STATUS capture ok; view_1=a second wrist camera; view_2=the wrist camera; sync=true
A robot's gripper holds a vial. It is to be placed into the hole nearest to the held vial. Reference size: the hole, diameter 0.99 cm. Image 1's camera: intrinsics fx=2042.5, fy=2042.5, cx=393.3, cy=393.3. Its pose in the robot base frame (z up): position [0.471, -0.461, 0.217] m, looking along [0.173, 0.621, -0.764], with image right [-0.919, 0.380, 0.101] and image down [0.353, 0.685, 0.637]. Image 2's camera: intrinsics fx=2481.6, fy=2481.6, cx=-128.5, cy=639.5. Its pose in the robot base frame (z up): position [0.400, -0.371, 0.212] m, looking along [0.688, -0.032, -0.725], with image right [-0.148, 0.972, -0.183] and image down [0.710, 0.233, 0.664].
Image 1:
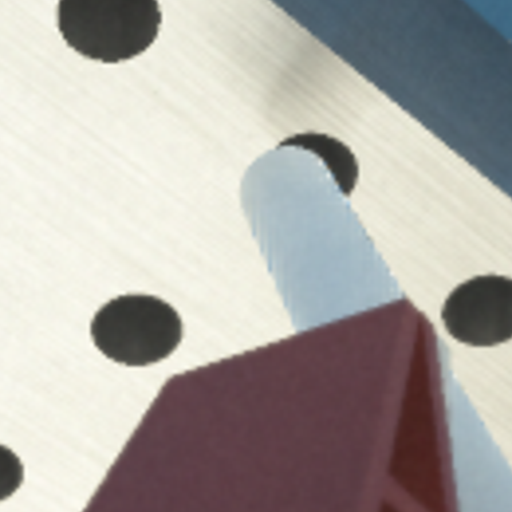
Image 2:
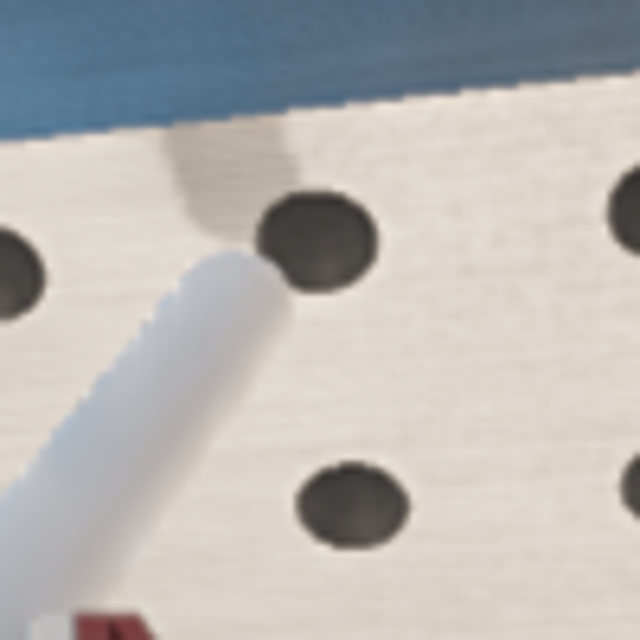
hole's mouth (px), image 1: (310, 173)
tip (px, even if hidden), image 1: (285, 190)
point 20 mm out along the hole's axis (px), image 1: (325, 291)
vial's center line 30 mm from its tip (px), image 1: (339, 294)
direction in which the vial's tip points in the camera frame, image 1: [-0.20, -0.38, 0.90]
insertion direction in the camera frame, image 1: [-0.10, -0.64, 0.76]
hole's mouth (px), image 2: (316, 242)
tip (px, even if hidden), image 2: (237, 305)
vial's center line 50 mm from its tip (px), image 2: (35, 576)
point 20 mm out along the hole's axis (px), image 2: (302, 393)
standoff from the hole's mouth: 9.4 mm
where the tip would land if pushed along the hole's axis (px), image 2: (246, 237)
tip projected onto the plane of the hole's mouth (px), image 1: (279, 137)
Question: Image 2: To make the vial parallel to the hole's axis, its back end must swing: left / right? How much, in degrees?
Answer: right, 10.8°
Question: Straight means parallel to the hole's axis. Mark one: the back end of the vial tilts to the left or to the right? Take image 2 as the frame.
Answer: left
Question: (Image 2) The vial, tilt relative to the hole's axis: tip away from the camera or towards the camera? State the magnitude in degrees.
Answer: away, 14.1°
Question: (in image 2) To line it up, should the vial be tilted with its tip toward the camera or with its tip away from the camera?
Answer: Tilt it 14.1° with its tip toward the camera.
